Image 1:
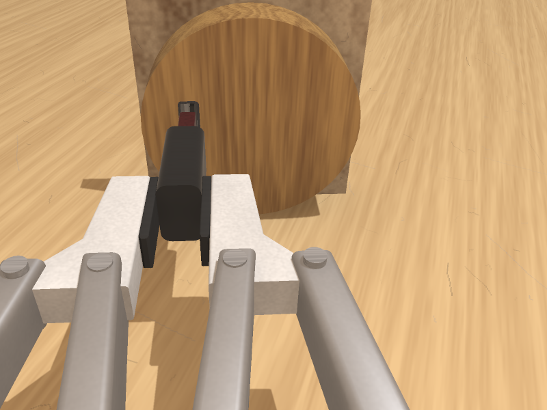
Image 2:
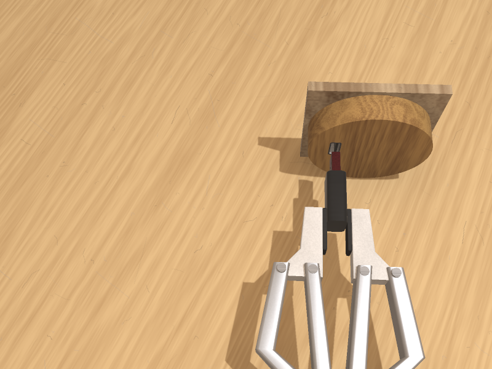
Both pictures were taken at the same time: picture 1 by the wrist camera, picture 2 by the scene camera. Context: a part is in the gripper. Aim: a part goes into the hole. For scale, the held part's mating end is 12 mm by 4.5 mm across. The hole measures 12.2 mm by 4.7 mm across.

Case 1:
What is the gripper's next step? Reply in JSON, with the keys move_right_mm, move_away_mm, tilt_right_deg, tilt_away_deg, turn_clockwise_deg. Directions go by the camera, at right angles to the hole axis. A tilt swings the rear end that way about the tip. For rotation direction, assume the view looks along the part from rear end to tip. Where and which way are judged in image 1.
{"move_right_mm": 0.0, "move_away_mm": -0.1, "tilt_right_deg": 0, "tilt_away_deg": 0, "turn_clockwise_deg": 0}
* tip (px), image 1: [188, 130]
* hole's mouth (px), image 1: [189, 122]
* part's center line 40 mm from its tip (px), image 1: [180, 213]
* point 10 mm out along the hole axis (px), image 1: [187, 138]
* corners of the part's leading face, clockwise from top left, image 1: [179, 111], [195, 111], [197, 147], [182, 148]
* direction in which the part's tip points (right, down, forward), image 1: [-0.08, -0.59, 0.80]
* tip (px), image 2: [334, 156]
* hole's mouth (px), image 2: [334, 148]
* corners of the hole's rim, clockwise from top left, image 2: [331, 143], [340, 143], [337, 154], [329, 153]
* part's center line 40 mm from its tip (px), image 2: [335, 226]
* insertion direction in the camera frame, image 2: [0.05, -0.91, 0.42]
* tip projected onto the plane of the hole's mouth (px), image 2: [334, 148]
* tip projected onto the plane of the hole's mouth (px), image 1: [189, 122]
